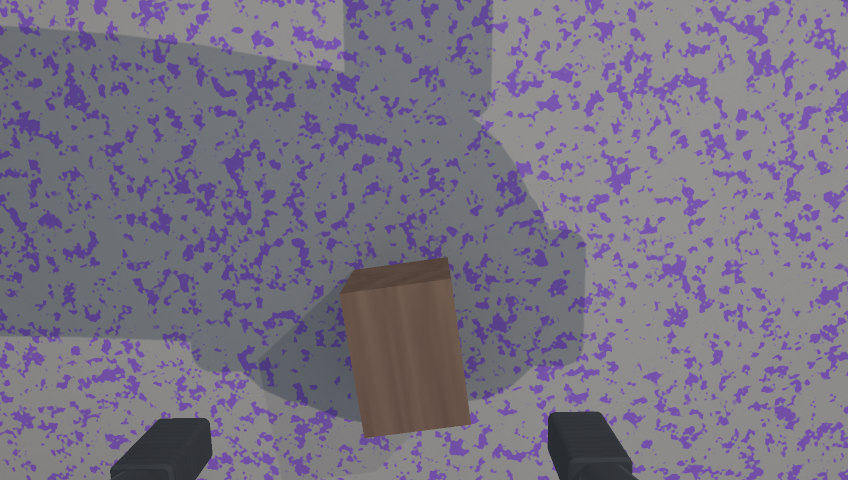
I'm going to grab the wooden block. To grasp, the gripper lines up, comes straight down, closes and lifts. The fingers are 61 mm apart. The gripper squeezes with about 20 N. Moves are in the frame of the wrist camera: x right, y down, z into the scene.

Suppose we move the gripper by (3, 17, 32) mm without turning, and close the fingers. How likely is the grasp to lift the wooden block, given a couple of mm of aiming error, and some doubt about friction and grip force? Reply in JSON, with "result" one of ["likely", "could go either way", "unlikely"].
{"result": "unlikely"}
